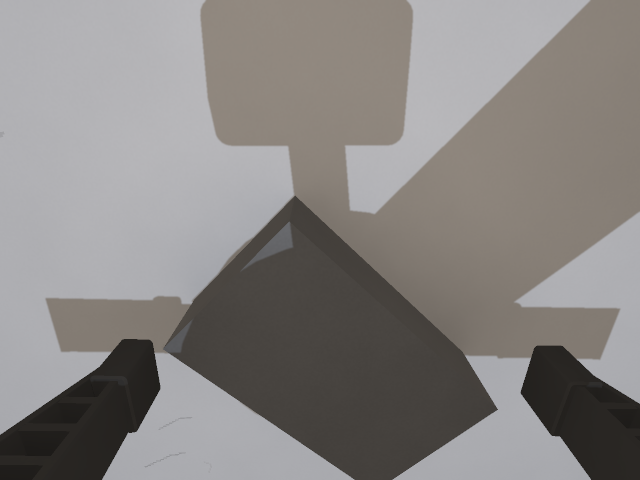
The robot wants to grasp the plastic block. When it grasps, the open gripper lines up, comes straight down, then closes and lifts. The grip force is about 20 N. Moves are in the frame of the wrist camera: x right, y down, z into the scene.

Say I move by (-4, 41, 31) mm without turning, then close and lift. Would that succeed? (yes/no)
no
